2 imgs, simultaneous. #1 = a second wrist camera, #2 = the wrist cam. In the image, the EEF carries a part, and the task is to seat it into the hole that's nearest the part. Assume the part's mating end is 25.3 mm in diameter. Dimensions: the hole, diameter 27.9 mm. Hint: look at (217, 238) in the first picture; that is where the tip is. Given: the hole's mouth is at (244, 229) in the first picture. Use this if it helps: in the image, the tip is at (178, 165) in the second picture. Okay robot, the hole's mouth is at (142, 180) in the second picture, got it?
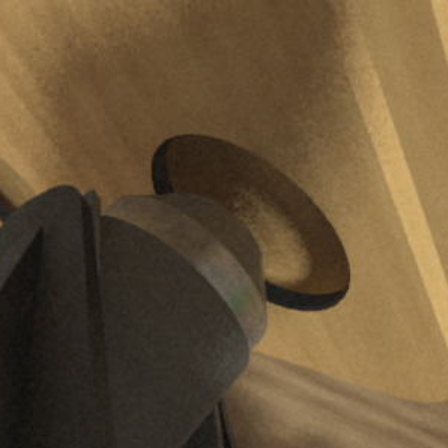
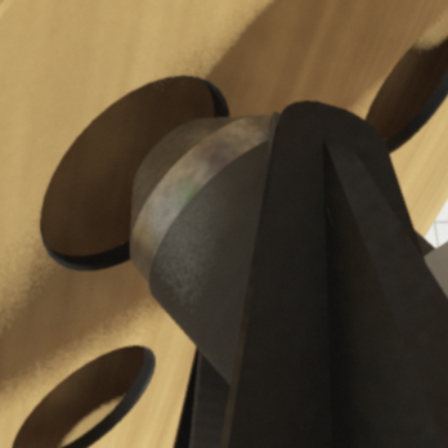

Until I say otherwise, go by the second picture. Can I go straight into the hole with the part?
No. Swing the part's back end 2° up in the image and 2° toward the camera, pivoting on its tip. Shift the part 4.4 mm down in the image and 2.5 mm toward the camera. Then slide it straight in.
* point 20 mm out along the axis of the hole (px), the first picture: (143, 351)
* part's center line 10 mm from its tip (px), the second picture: (230, 217)
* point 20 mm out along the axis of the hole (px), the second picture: (251, 284)
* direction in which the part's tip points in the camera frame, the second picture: [-0.66, -0.68, 0.30]
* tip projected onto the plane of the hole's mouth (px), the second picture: (174, 161)
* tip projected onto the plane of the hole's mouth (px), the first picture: (221, 233)
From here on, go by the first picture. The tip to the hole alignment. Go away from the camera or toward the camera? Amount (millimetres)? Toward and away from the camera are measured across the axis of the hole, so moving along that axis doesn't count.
toward, 4.7 mm
